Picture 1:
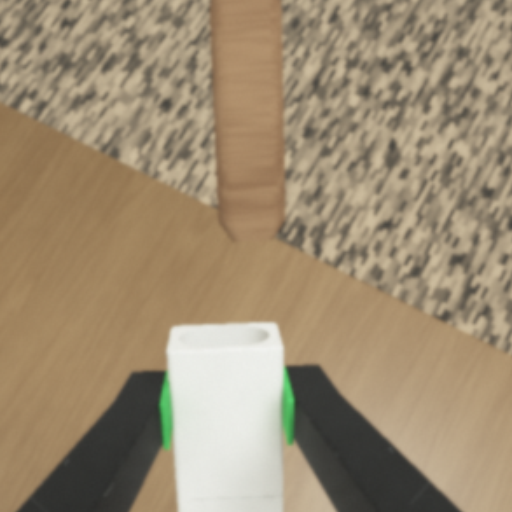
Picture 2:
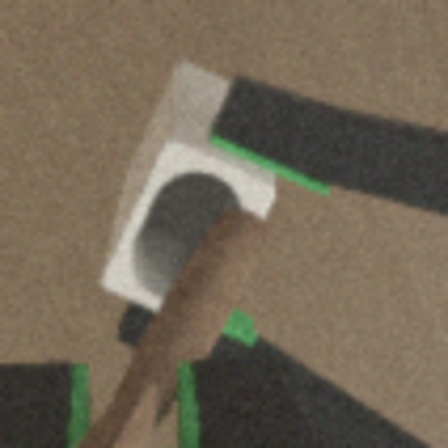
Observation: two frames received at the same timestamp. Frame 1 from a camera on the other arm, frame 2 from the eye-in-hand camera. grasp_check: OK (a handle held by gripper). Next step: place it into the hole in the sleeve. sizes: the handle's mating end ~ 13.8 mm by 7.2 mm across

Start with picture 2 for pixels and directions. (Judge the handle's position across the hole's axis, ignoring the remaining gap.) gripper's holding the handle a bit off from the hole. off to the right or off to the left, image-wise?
to the right
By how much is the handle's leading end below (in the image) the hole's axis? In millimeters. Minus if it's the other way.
-4.3
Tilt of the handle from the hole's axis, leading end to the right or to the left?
right
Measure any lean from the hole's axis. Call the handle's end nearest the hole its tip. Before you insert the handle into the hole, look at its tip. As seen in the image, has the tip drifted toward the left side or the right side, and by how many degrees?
The right side, 7 degrees
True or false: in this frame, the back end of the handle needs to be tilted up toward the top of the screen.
False
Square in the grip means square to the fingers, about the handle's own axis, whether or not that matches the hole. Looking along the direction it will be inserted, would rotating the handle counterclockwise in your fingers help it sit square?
Yes
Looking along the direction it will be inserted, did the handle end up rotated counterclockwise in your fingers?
No
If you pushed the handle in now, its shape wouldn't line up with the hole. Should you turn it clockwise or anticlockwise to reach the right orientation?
Turn it anticlockwise.
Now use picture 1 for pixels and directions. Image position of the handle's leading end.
(252, 240)
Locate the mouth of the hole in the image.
(224, 336)
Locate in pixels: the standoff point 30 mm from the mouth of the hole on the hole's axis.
(219, 198)
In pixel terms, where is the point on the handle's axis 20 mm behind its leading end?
(249, 138)
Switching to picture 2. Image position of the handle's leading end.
(231, 250)
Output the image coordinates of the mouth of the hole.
(186, 237)
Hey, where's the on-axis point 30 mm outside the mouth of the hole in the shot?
(181, 298)
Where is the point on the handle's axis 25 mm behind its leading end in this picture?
(204, 294)
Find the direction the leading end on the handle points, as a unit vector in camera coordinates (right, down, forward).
[0.20, -0.30, 0.93]
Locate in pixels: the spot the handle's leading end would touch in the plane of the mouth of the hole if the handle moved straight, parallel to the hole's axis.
(231, 209)
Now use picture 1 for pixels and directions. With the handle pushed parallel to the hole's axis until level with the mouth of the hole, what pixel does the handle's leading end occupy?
(254, 341)
